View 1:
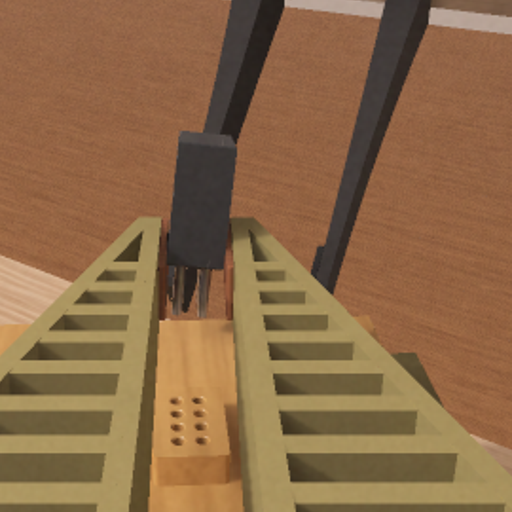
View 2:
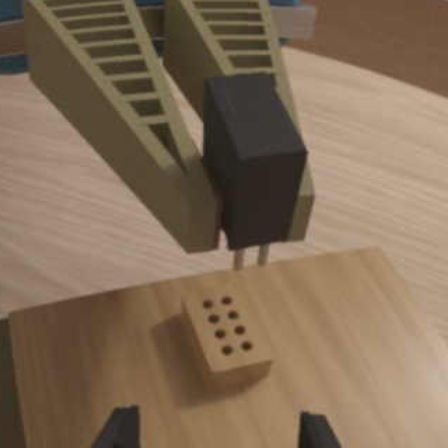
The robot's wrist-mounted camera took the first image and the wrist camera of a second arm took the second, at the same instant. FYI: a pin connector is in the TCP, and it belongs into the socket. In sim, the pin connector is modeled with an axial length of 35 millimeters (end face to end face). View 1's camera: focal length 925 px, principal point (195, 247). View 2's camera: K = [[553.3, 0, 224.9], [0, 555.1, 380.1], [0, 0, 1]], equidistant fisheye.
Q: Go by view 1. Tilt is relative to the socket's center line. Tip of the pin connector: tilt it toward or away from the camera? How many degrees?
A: Away, 11.2°
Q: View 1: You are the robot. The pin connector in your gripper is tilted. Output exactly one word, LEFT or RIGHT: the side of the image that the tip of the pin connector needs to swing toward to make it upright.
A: RIGHT
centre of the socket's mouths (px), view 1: (189, 419)
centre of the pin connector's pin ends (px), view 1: (188, 304)
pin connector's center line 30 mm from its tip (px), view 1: (204, 160)
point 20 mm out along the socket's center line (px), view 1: (188, 340)
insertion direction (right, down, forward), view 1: [0.00, 0.91, 0.41]
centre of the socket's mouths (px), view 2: (226, 324)
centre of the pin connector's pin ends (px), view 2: (239, 235)
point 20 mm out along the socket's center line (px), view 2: (235, 266)
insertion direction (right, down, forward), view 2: [-0.10, 0.56, 0.82]
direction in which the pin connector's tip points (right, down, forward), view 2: [-0.05, 0.37, 0.93]
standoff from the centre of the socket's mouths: 29 mm
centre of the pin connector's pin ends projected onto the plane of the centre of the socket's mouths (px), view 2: (225, 323)
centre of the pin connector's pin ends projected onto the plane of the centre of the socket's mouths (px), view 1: (189, 420)
